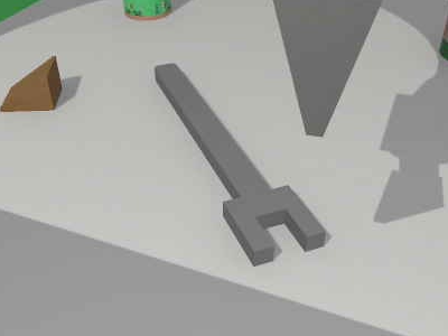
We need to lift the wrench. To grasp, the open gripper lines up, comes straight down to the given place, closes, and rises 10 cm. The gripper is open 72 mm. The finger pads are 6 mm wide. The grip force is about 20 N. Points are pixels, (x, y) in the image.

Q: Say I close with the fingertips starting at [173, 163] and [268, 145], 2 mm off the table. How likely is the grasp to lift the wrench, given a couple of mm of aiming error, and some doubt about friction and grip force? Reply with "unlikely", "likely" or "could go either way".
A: likely
